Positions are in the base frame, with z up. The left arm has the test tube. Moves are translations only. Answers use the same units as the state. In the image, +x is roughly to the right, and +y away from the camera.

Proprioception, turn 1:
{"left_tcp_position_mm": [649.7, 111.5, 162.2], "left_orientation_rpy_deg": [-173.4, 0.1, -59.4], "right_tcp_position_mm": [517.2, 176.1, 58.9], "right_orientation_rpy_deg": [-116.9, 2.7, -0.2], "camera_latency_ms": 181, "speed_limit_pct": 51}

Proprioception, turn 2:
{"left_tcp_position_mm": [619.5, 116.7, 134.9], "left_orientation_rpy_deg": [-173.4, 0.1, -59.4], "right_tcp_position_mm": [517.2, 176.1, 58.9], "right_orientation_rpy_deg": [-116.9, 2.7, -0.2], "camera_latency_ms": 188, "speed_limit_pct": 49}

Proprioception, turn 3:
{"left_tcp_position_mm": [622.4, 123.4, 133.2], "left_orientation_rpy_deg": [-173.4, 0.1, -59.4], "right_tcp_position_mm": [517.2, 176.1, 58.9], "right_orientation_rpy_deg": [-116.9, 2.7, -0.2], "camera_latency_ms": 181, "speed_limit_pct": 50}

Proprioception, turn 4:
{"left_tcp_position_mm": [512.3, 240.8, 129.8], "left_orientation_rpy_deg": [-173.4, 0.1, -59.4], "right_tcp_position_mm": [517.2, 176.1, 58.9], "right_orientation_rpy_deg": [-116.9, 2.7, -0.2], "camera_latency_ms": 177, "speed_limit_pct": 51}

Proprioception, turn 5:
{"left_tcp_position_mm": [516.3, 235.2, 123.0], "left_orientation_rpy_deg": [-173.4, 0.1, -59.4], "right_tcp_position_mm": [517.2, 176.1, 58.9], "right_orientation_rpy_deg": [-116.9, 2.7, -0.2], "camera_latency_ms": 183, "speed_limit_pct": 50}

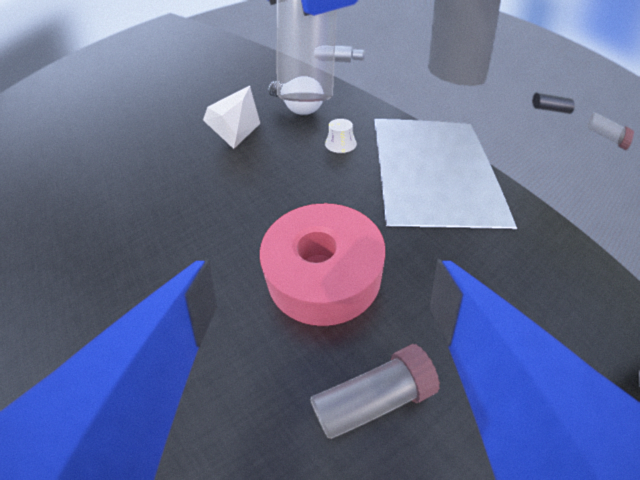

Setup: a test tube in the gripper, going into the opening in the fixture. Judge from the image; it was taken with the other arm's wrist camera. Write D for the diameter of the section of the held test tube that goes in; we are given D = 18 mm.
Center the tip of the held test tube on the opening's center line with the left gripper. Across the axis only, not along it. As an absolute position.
[516.2, 233.8, 123.0]
